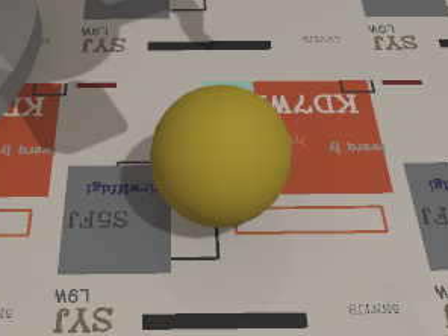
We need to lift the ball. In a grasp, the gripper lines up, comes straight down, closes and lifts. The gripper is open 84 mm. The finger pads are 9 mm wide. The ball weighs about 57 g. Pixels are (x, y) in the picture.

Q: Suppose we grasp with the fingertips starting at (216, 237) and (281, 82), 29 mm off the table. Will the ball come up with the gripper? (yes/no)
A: yes
